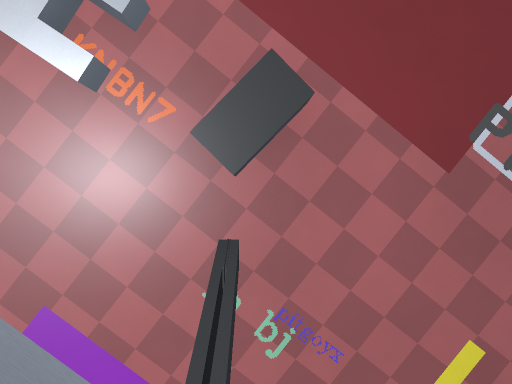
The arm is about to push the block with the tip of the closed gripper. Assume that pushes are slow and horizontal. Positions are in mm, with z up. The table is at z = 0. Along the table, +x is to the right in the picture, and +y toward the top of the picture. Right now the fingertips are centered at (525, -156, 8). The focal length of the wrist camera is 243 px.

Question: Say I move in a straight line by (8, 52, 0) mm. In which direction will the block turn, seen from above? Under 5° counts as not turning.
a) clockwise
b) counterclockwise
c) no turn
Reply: a
